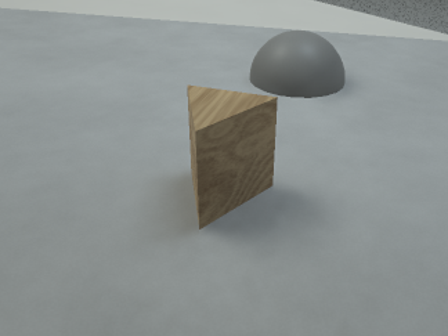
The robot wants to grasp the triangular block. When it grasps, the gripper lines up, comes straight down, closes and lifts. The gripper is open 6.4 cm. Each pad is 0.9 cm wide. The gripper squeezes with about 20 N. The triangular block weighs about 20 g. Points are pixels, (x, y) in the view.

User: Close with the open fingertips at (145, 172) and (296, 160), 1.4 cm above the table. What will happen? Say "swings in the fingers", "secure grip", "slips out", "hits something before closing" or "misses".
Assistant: secure grip
